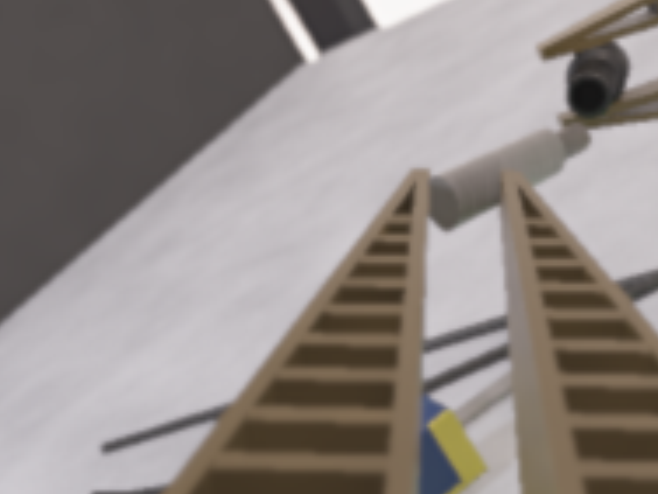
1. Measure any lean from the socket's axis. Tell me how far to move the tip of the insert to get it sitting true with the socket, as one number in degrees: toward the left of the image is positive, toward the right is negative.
18°

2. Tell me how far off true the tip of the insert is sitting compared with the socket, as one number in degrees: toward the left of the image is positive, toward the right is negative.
-18°

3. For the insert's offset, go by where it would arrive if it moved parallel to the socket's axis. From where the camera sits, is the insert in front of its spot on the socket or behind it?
behind

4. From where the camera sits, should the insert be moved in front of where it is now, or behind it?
in front

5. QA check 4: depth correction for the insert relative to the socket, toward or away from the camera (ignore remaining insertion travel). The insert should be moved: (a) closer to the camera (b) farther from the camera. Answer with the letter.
a
